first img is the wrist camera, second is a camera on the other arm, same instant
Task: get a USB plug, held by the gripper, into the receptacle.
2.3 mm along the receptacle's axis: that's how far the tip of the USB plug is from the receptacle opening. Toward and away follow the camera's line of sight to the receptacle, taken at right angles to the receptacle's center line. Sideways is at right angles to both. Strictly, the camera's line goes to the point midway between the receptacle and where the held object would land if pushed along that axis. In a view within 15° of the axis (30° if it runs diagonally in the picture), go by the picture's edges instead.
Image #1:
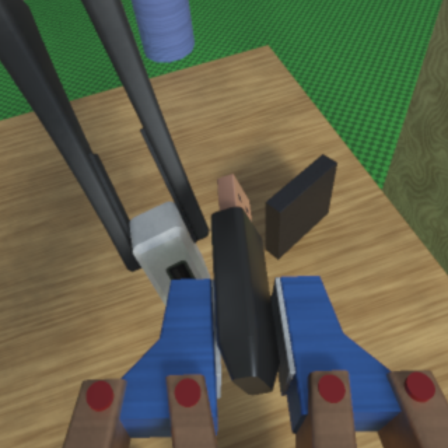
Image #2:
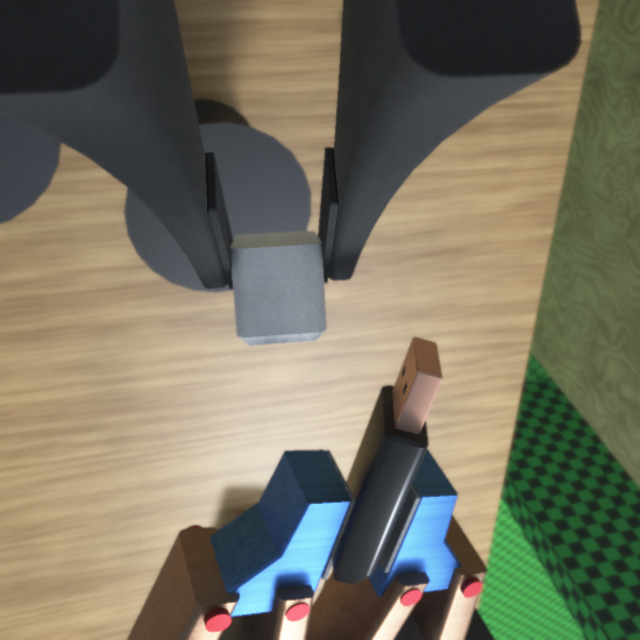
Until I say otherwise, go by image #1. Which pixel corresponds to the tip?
[233, 189]

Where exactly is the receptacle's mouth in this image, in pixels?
[184, 281]

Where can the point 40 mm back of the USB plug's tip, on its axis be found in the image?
[248, 340]

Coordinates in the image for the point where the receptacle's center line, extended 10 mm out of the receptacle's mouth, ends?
[191, 304]

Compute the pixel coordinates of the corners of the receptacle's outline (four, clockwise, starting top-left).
[168, 269], [183, 262], [199, 292], [185, 299]

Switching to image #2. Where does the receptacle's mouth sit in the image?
[286, 325]

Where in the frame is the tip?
[427, 355]

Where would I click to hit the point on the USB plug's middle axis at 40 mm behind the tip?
[358, 529]

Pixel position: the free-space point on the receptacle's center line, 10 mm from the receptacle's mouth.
[290, 375]

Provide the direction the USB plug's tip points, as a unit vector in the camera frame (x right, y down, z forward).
[0.30, -0.86, -0.42]

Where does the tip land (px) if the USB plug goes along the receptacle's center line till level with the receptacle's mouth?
[427, 342]

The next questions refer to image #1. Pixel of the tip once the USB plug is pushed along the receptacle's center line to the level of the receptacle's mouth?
[230, 185]

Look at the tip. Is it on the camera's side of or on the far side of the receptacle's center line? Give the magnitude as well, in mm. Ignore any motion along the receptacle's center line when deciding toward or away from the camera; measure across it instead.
camera's side, 23 mm

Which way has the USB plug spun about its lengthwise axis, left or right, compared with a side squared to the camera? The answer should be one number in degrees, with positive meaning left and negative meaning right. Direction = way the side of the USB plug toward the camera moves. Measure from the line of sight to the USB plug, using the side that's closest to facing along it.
18

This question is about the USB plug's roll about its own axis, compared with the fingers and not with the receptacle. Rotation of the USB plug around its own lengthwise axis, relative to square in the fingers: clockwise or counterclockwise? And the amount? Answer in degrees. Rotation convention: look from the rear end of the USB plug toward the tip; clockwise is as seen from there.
counterclockwise, 23 degrees

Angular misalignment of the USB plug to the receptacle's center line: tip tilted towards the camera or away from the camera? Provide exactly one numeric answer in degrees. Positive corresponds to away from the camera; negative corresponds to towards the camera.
-19

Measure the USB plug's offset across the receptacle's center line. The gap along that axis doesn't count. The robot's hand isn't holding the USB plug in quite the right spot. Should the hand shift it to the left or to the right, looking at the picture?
It should shift it to the left.

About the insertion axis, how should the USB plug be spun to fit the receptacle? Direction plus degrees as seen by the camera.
CW 5°

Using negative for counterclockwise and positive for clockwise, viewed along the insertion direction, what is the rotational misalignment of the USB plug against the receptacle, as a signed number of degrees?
-5°

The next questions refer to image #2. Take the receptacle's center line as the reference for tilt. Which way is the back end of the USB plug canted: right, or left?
It's canted left.

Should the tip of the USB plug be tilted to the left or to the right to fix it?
The tip should be tilted to the left.
